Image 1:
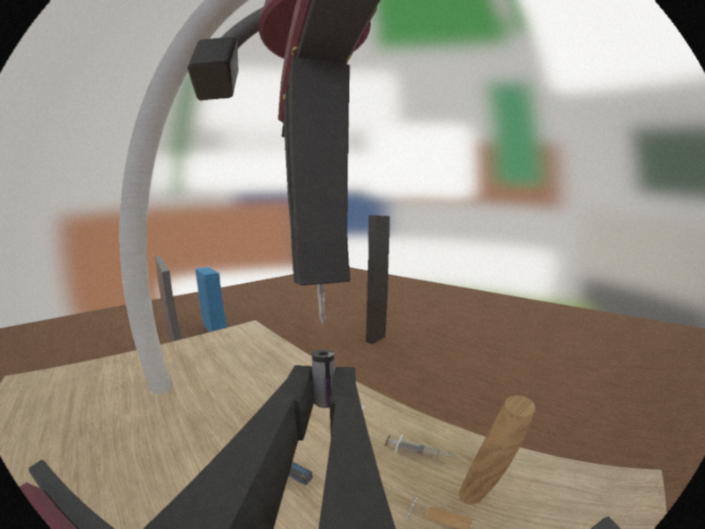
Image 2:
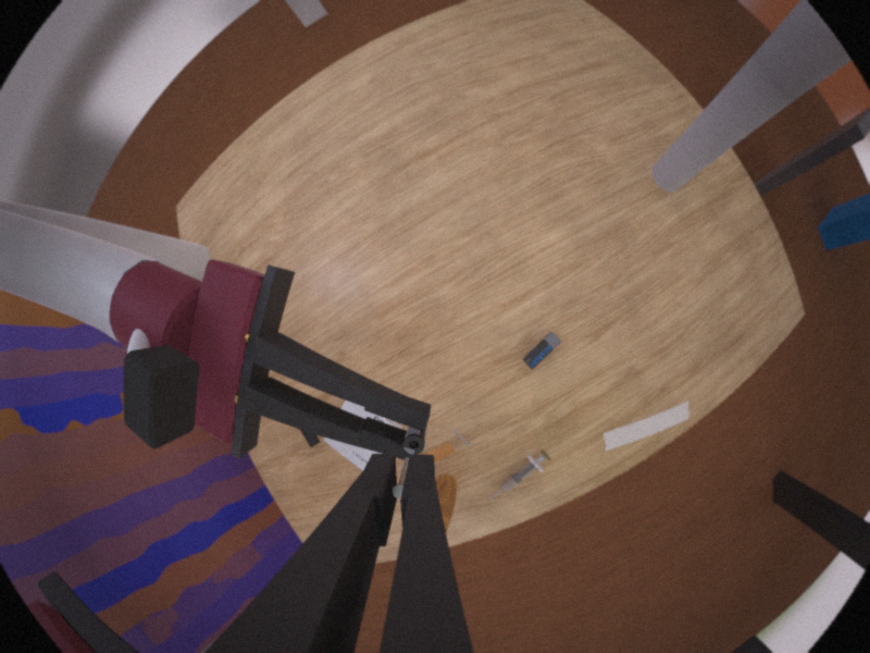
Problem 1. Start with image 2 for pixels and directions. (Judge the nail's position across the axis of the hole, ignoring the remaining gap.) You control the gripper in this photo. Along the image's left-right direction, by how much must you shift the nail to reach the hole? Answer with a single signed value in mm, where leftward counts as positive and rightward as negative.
-1.4 mm
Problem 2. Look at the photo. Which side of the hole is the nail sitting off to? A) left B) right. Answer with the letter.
A
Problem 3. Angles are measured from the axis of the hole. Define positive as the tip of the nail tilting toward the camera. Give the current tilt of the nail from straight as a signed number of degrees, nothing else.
-4
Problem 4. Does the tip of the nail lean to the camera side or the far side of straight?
It leans to the far side, by 4°.
